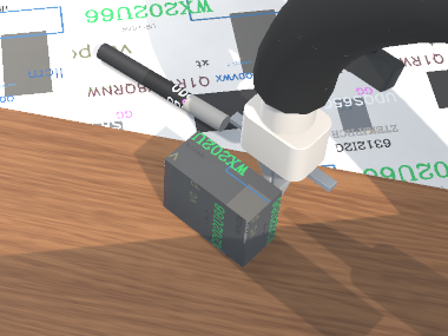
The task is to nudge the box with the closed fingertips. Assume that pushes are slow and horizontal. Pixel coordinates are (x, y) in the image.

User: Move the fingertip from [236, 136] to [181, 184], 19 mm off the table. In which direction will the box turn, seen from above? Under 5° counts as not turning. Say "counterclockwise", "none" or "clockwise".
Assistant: counterclockwise
